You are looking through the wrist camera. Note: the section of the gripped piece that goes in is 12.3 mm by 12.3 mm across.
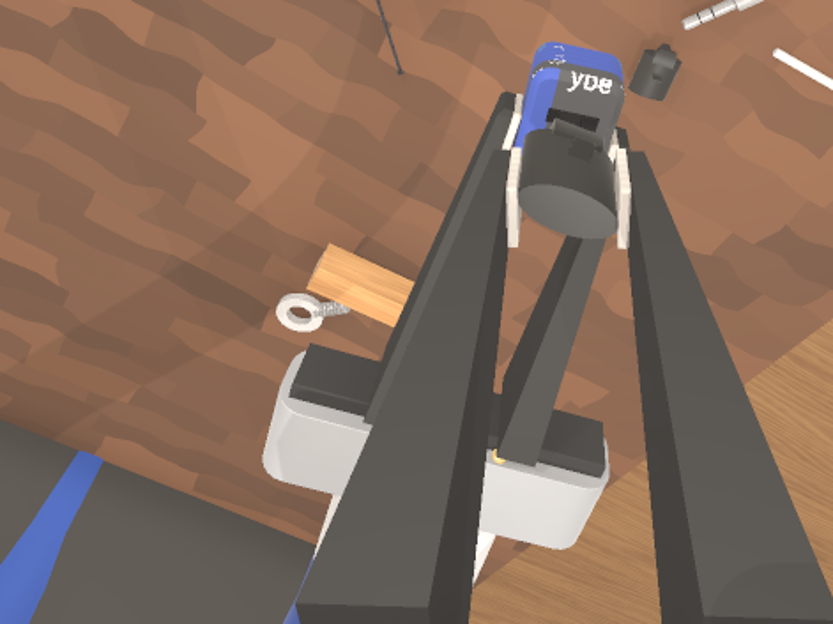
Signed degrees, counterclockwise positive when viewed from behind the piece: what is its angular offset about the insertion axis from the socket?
-10
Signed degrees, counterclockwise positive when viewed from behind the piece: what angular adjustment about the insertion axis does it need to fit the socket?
+10
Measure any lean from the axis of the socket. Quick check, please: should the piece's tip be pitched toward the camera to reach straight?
Yes
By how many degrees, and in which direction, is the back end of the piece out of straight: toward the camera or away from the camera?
5°, toward the camera
